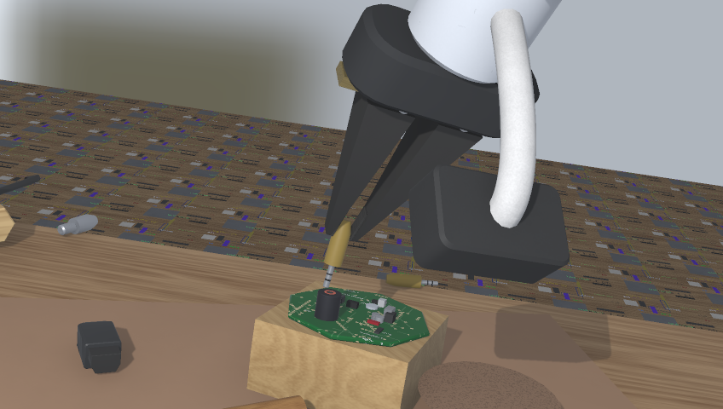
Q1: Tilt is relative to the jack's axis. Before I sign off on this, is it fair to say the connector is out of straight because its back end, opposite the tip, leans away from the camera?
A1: Yes

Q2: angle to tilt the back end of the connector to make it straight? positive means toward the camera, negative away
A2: +6°

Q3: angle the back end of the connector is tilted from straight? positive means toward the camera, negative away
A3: -6°

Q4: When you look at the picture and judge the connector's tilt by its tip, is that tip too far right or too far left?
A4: The tip is too far left.

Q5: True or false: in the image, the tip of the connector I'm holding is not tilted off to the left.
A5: False

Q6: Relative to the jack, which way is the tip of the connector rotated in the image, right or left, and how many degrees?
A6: Left, 7 degrees

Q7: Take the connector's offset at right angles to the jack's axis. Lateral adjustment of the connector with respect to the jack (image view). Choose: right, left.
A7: Right

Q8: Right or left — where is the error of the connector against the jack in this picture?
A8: Left
